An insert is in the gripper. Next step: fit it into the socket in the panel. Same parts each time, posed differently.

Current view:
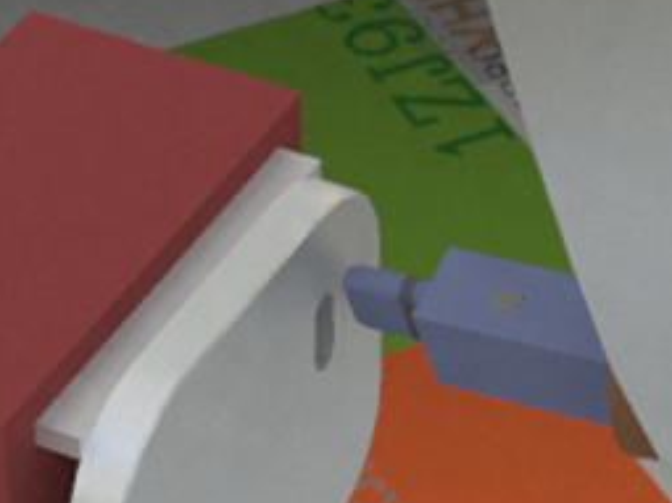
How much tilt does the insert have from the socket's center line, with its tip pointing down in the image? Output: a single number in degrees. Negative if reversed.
3.9
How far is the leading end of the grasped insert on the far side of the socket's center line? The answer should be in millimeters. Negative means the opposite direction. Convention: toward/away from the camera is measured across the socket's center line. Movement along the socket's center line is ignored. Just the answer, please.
1
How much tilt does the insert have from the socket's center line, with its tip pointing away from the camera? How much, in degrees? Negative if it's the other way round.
5.8
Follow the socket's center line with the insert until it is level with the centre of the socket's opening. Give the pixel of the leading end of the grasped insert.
(342, 289)
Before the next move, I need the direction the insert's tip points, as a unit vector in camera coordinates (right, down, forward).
[-0.90, -0.16, 0.39]

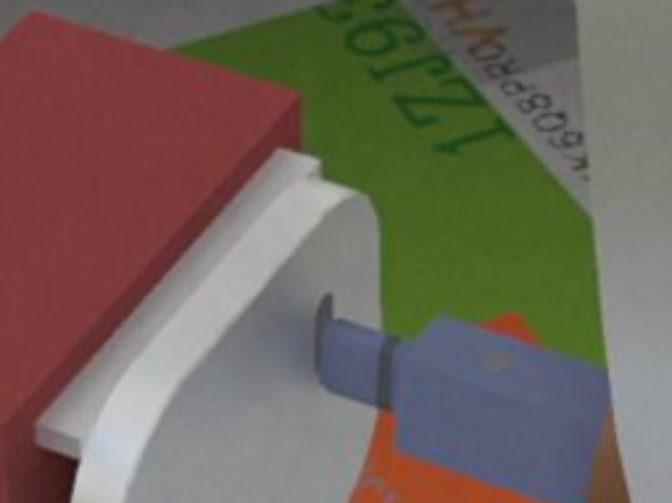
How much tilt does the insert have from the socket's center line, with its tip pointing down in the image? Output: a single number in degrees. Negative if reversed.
-0.1
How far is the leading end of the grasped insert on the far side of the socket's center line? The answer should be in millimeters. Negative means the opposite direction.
2
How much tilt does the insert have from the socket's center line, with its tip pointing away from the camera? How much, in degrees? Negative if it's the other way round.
-0.2
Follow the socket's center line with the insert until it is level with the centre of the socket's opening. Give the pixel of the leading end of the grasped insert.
(324, 352)
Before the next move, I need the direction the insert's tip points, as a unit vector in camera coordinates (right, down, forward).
[-0.92, -0.26, 0.31]

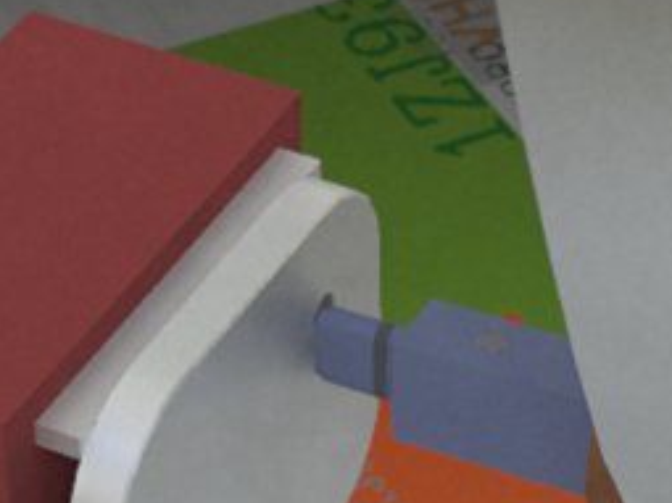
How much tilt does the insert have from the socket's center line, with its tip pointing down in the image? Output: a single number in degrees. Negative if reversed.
1.7
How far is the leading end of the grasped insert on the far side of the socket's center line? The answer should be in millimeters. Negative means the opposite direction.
-1
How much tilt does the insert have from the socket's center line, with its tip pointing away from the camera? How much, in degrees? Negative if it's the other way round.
0.4
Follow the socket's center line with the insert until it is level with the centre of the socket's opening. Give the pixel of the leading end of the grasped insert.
(318, 340)
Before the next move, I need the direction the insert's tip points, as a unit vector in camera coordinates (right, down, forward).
[-0.92, -0.22, 0.32]

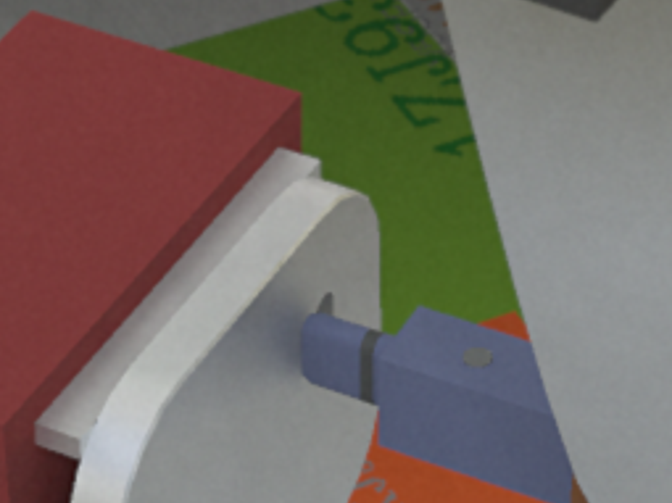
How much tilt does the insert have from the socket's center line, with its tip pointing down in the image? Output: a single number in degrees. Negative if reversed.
0.0
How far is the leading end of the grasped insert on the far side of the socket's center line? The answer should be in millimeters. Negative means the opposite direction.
-4
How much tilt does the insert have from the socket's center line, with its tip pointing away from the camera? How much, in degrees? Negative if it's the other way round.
0.0
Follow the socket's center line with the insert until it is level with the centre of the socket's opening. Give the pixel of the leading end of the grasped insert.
(307, 345)
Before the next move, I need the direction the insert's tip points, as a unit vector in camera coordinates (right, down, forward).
[-0.92, -0.25, 0.31]
